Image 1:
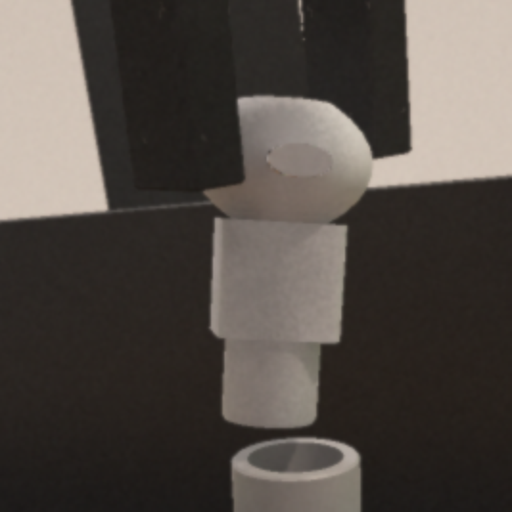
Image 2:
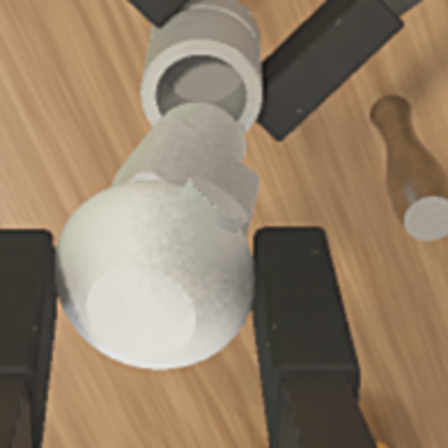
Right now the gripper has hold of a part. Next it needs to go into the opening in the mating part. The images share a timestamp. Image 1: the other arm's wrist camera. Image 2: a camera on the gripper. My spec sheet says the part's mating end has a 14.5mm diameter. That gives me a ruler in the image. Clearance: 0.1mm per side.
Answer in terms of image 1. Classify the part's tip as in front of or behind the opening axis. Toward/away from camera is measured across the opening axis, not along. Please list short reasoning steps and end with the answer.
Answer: Image 1: tip at (268, 418), opening at (295, 456)
Image 2: tip at (200, 141), opening at (201, 96)
Let g be the gap along the axis, d the offset away from image 1's camera, and s the offset to the right in image 1
s ≈ -3.9 mm
In image 1 it looks 6.0 mm out along the axis: 0.95 g + 0.32 d = 6.0
In image 2 it looks 0.4 mm across the axis (right is positive): -0.64 d - 0.77 s = 0.4
Solving: g = 4.9 mm, d = 4.1 mm
Final answer: behind
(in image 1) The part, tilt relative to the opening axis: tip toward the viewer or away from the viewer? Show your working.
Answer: If it were straight, the part would be seen about 74° from end-on
It's seen about 79° from end-on
Its tail end leans 79 - 74 = 5° away from the viewer, so its tip points toward the viewer
Final answer: toward
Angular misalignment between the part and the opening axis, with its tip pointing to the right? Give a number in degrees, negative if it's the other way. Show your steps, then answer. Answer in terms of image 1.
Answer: Tip at (268, 418)
30 mm back along its center line: (279, 221)
If it were straight, that would be at (260, 222)
The difference has a component of 18.9 px to the right
At about 6.79 px/mm, that's 18.9 / 6.79 = 2.8 mm
Its tail end leans asin(2.8 / 30) = 5° that way, so its tip points to the left
Final answer: -5
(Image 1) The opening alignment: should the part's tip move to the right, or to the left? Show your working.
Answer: Tip at (268, 418), opening at (295, 456)
Gap along the axis ≈ 5.0 mm
Pushed straight in, it lands at (270, 449)
Its miss has a component of 25.1 px to the left
Scale that way ≈ 6.51 px/mm
Offset = 25.1 / 6.51 = 3.9 mm
Final answer: right
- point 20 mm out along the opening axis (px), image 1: (290, 327)
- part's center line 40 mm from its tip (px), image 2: (151, 281)
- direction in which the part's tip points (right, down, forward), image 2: [0.20, -0.43, 0.88]
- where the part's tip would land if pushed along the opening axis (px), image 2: (201, 127)
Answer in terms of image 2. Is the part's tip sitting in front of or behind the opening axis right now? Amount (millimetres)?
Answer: behind, 5.5 mm
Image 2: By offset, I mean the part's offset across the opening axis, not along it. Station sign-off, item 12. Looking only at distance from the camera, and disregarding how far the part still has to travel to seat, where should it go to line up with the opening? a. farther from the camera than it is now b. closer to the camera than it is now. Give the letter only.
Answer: b
